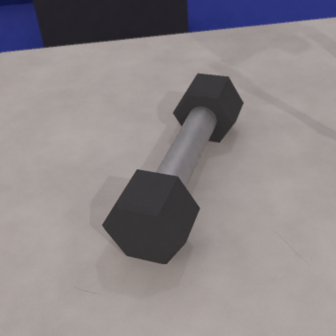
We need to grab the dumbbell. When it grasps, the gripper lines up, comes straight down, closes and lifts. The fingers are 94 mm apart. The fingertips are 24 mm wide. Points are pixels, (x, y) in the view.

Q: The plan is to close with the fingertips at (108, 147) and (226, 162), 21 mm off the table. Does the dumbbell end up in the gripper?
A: Yes
